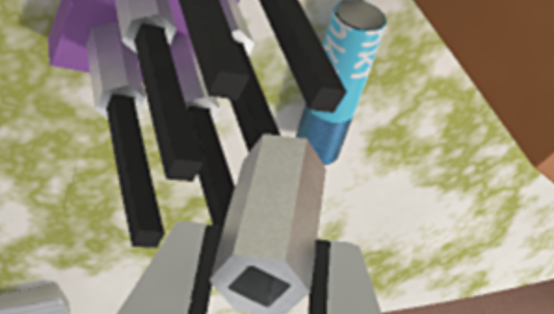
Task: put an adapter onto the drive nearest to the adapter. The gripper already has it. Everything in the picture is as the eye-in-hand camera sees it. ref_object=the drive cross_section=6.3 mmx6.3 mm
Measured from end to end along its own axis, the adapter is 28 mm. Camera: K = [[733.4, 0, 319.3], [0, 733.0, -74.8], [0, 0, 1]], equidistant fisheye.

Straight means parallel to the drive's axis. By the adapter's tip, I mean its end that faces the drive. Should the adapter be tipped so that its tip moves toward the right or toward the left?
Its tip should move toward the left.
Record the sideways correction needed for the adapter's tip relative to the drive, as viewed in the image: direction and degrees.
Left, 21.1°
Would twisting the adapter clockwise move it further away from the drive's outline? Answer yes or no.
Yes
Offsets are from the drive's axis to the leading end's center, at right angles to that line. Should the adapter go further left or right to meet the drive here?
left
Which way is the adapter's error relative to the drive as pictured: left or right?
Right
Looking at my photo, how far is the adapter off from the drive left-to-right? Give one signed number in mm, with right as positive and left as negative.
+4.3 mm
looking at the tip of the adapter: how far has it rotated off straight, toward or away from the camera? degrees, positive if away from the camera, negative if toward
+17.0°
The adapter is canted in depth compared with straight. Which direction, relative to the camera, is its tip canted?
Away from the camera
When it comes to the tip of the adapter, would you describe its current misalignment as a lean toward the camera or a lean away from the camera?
Away
